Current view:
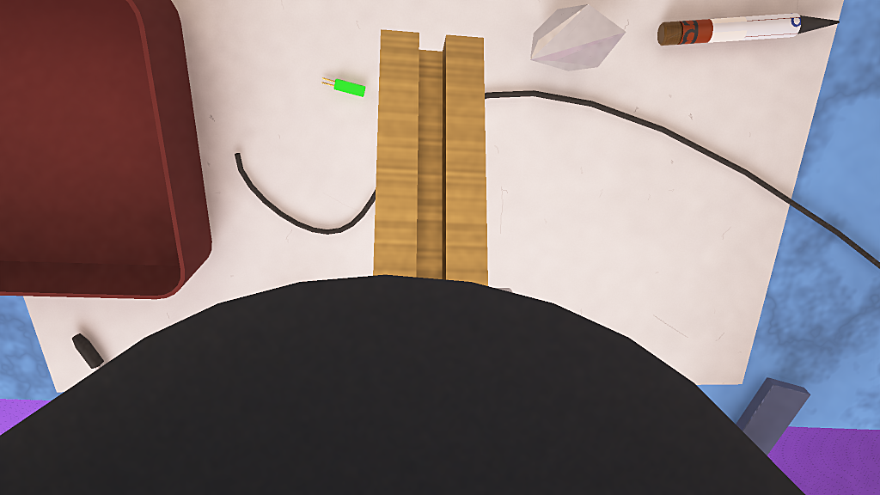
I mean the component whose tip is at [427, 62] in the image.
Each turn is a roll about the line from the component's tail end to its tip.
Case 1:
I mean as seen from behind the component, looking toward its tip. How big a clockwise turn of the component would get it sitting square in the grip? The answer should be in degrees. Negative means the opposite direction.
-7
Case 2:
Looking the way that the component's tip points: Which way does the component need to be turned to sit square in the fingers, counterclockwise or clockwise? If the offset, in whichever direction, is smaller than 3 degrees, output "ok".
counterclockwise
